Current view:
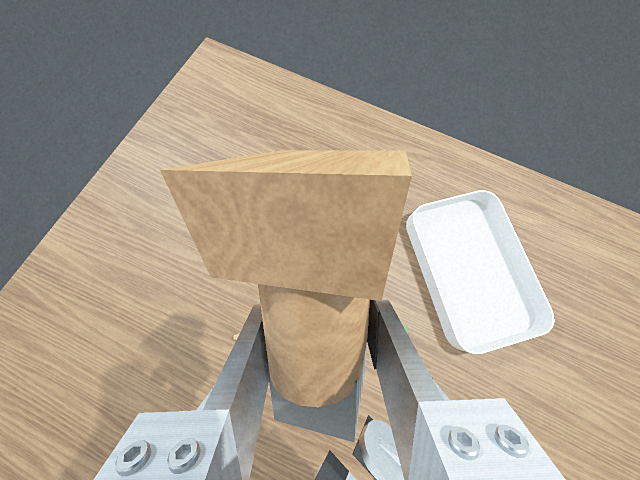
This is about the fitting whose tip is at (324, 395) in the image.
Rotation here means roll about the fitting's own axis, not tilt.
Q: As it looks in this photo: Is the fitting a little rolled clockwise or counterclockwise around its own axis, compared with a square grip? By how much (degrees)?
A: 16.7° clockwise
